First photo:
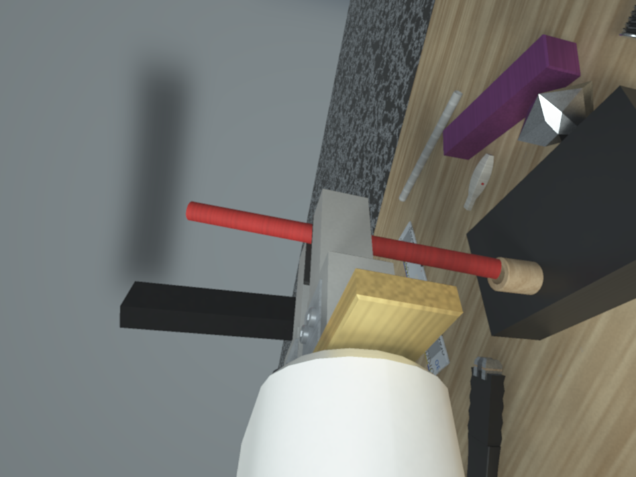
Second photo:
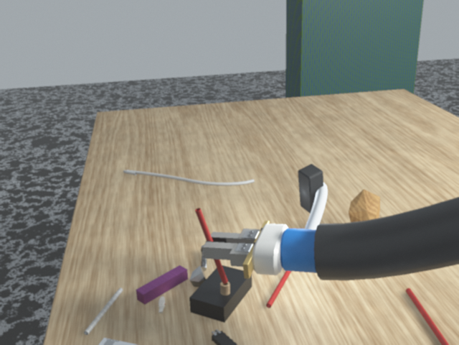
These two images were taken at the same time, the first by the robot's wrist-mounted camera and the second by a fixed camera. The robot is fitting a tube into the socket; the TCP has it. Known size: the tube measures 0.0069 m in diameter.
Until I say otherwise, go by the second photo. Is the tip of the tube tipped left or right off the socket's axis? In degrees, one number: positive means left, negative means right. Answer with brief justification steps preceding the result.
Tip at [225, 281]
50 mm back along its center line: [213, 249]
If it were straight, that would be at [223, 246]
The difference has a component of 10.8 px left
At about 0.84 px/mm, that's 10.8 / 0.84 = 12.9 mm
Its back end leans asin(12.9 / 50) = 15° that way, so its tip points right
Answer: -15
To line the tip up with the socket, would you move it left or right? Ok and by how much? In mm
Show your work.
Tip at [225, 281], socket at [224, 283]
Gap along the axis ≈ 1.4 mm
Pushed straight in, it lands at [225, 282]
Its miss has a component of 0.2 px right
Scale that way ≈ 0.82 px/mm
Offset = 0.2 / 0.82 = 0.2 mm
Answer: left, 0.2 mm
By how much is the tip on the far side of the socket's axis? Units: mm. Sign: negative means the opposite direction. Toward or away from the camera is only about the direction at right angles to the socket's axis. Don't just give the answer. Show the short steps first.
The second photo: tip at [225, 281], socket at [224, 283]
The first photo: tip at [496, 269], socket at [497, 273]
Let g be the gap along the axis, d the offset away from the second photo's camera, and s the offset to the right in the second photo
s ≈ 0.3 mm
In the second photo it looks 2.3 mm out along the axis: 0.82 g + 0.57 d = 2.3
In the first photo it looks -1.6 mm across the axis (down is positive): -0.86 d + 0.5 s = -1.6
Solving: g = 1.4 mm, d = 2.0 mm
Answer: 2.0
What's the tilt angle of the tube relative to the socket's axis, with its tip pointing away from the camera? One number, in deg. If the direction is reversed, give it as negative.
4
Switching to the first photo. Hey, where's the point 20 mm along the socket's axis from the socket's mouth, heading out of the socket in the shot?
[444, 267]
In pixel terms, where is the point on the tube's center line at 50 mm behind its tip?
[351, 241]
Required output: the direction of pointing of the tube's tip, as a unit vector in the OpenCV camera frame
[0.98, 0.19, -0.06]
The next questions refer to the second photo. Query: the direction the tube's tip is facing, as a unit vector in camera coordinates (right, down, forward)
[0.28, 0.85, 0.45]
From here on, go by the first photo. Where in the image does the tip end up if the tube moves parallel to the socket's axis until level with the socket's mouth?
[500, 269]
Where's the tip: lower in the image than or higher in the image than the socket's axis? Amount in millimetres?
higher, 1.6 mm
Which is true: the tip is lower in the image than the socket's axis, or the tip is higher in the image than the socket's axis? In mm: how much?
higher, 1.6 mm
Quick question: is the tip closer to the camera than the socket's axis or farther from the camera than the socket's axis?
closer
